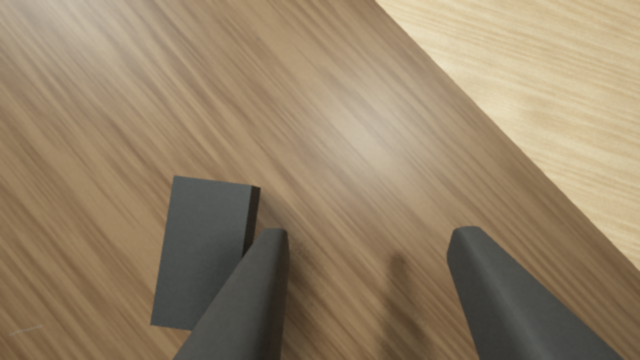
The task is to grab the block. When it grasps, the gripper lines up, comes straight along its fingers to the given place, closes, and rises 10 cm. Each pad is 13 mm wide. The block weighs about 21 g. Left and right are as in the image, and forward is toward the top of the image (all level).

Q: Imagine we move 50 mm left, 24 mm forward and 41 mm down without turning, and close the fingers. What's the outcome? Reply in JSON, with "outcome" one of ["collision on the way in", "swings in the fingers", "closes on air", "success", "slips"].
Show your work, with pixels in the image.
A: Open fingertips: [171, 166] and [276, 165]
Their height above the table: 7 mm
Way in: clear.
The fingers overlap it by 18 mm from their tips.
Width at the pads: 28 mm
Once gripped, the pads press on it about 5° from head-on.
Weight: about 21 g
Center of mass: [209, 251]
The pads can hold that.
Answer: {"outcome": "success"}

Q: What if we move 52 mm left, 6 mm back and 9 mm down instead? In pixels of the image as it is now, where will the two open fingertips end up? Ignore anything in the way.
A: [107, 262] and [250, 261]
